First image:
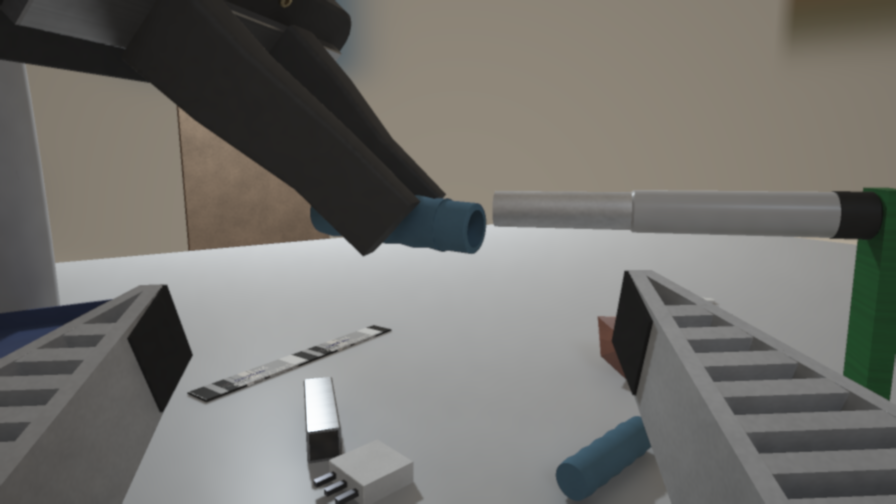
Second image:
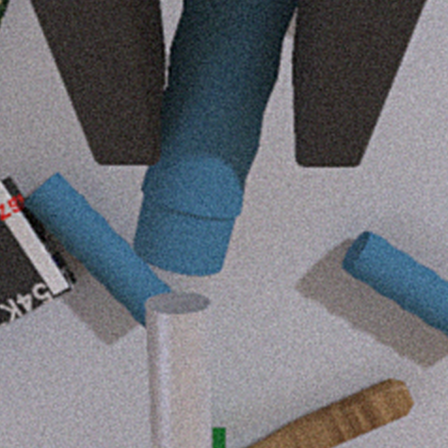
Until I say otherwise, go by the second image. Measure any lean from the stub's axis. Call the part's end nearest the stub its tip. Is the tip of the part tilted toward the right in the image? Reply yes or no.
no
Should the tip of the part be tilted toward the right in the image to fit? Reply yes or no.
yes
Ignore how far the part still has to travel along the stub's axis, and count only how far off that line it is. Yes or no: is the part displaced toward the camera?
No
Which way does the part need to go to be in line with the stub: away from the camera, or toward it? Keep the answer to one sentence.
It needs to go toward the camera.
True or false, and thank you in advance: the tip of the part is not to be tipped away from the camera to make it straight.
True
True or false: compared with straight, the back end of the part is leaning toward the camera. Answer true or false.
true
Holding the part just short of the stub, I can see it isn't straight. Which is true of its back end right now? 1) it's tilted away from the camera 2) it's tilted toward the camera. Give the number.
2
